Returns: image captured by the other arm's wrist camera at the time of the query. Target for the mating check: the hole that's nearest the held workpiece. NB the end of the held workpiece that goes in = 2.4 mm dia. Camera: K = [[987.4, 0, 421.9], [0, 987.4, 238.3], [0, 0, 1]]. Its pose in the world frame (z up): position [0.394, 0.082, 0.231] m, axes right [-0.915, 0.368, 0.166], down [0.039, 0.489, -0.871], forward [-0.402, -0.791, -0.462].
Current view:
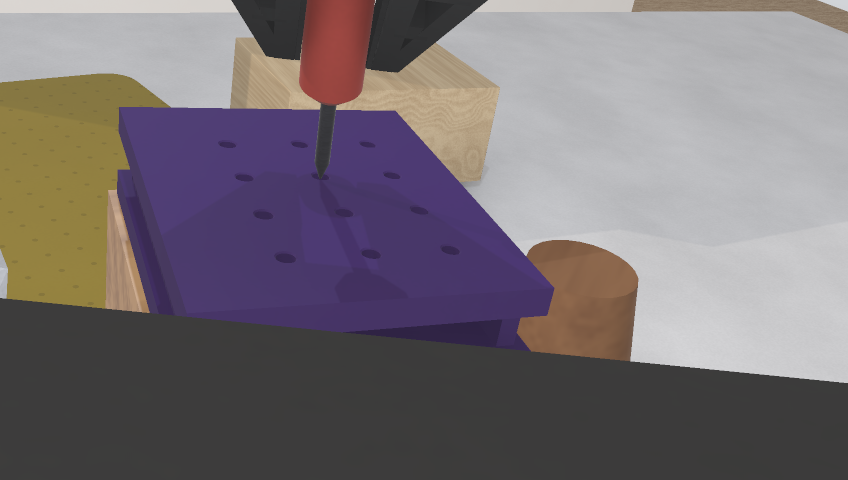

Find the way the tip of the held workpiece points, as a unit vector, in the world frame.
[-0.12, -0.29, -0.95]

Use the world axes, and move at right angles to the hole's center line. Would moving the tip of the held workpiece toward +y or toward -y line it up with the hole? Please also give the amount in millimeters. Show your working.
Move to the right ≈ 0.1 mm, along [-0.94, 0.34, 0.00]
Move further from the camera ≈ 1.5 mm, along [-0.34, -0.94, 0.00]
y: 0.1 × 0.34 + 1.5 × -0.94 = -1.4 mm
Answer: 1.4 mm -y

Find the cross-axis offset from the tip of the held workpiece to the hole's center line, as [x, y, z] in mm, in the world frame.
[-0.5, -1.3, 0.0]

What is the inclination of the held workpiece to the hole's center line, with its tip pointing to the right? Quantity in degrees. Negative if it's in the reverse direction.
1

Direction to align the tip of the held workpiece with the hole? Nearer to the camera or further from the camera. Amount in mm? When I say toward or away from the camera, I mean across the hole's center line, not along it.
1.5 mm further

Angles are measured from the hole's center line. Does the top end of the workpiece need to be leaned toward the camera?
No

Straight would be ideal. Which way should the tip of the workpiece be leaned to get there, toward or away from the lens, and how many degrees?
Toward the lens, 18°
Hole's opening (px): (320, 175)
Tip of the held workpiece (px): (320, 178)
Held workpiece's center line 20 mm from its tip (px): (331, 79)
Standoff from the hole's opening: 0.2 mm
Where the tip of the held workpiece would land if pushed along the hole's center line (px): (320, 179)
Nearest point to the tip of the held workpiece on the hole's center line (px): (321, 174)
